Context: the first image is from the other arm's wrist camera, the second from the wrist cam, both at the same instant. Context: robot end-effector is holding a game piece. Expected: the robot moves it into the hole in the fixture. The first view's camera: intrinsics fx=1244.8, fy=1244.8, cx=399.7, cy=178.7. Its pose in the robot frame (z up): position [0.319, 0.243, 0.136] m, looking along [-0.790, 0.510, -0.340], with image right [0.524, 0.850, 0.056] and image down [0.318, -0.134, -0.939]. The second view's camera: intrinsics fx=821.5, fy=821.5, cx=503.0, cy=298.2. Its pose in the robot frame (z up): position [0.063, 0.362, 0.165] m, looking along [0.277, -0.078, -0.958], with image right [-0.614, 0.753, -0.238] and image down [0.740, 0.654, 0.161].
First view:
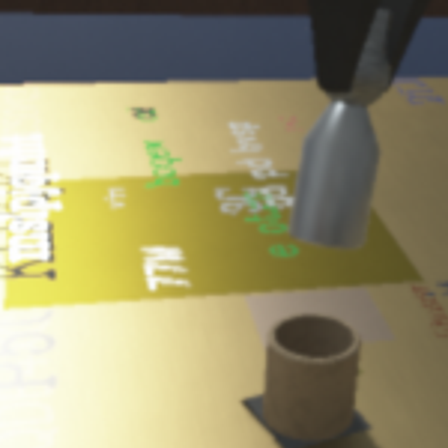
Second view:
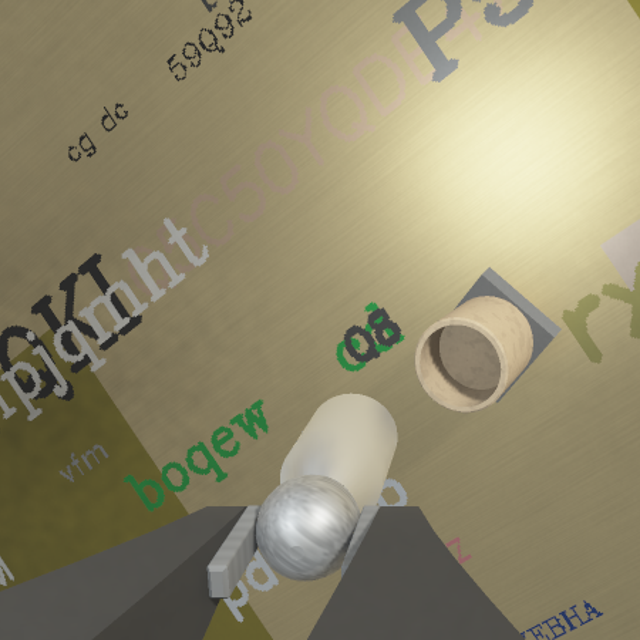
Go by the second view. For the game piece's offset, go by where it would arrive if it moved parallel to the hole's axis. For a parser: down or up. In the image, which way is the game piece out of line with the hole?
down

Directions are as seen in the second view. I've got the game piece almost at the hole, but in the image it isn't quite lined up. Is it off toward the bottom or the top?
bottom

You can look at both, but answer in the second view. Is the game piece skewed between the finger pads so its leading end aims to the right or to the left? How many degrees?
0°

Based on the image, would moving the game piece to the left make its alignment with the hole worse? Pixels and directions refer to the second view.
Yes

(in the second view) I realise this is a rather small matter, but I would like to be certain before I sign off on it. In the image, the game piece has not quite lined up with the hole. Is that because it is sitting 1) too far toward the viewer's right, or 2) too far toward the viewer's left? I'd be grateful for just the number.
2

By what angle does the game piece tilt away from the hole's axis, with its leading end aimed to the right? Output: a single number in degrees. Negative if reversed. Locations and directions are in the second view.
-17

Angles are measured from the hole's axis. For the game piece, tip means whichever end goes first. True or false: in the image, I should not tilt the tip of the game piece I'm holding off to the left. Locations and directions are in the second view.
True
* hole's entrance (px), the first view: (314, 336)
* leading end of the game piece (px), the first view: (325, 240)
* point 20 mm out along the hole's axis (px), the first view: (321, 248)
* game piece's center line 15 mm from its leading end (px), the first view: (339, 161)
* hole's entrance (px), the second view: (459, 366)
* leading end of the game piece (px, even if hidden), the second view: (353, 434)
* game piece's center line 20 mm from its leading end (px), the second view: (328, 487)
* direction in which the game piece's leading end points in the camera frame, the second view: [0.00, -0.21, 0.98]
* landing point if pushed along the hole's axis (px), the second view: (417, 382)
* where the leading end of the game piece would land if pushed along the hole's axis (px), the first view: (315, 362)
